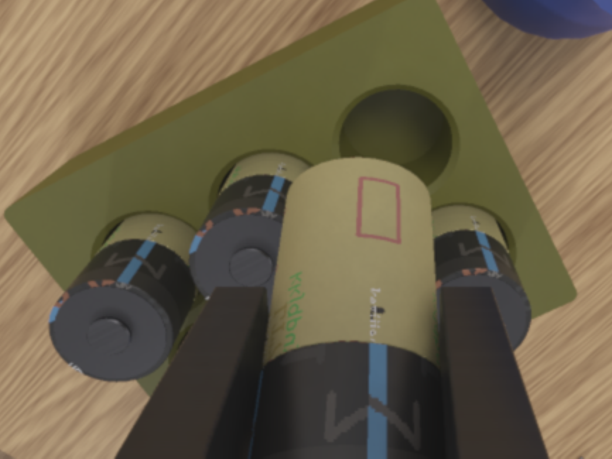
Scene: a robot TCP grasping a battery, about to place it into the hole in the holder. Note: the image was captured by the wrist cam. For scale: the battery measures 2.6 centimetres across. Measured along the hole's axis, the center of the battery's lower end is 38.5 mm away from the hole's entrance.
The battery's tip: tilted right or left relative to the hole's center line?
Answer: Right

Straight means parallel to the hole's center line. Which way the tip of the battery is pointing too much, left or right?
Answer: It points too much to the right.

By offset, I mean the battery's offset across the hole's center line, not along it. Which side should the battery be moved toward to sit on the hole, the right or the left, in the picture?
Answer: right

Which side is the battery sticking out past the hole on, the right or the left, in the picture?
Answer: left

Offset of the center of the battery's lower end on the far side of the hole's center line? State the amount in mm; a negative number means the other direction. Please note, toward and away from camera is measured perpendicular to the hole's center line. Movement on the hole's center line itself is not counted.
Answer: -3.6

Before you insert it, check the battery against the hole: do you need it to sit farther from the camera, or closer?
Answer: Farther

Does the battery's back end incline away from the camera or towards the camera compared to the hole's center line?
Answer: Away
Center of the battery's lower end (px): [359, 203]
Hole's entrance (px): [396, 146]
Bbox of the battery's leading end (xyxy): [287, 156, 430, 243]
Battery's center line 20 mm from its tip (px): [354, 304]
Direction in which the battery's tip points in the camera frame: [-0.02, -0.71, 0.71]
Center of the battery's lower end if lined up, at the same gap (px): [404, 219]
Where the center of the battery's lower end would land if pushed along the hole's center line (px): [362, 134]
